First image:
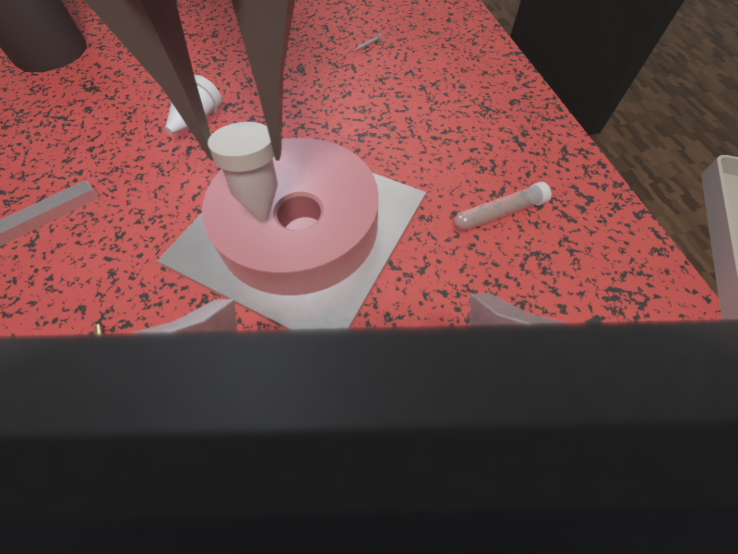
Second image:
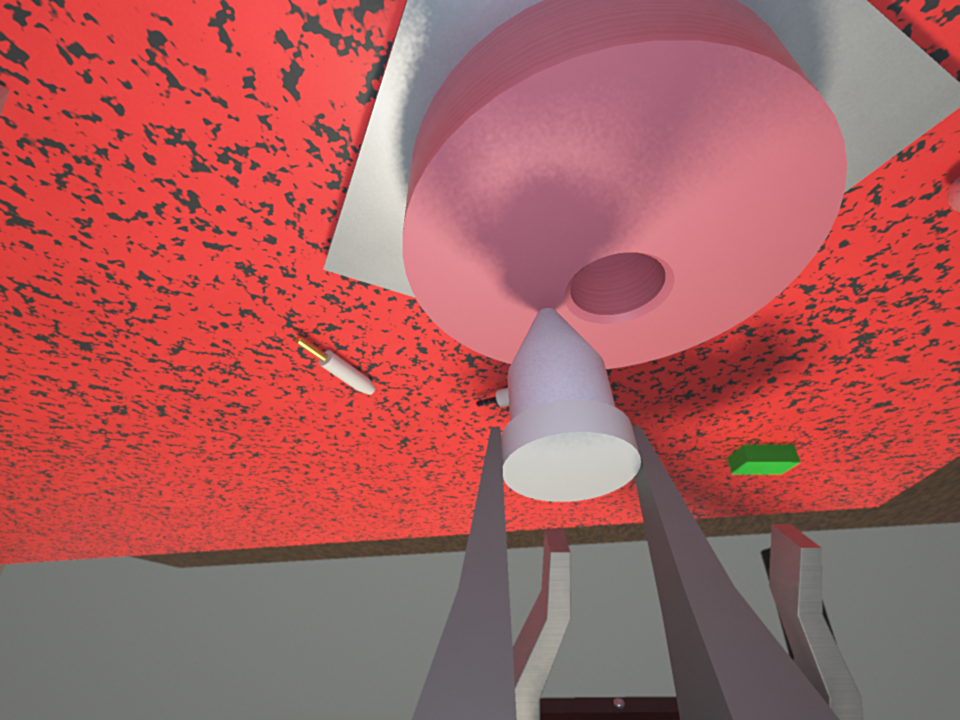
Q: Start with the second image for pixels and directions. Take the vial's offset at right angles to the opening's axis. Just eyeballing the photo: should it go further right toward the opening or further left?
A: It should go further right.

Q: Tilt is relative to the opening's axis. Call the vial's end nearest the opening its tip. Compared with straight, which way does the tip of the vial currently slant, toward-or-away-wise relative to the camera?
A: Away from the camera

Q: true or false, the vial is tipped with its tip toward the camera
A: false

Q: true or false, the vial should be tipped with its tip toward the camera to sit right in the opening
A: true

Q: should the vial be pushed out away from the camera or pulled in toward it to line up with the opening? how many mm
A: pulled in toward the camera, 2.6 mm

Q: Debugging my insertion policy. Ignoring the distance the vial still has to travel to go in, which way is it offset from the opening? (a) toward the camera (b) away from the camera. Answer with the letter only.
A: b

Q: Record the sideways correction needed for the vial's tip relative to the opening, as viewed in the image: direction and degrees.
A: Right, 3°
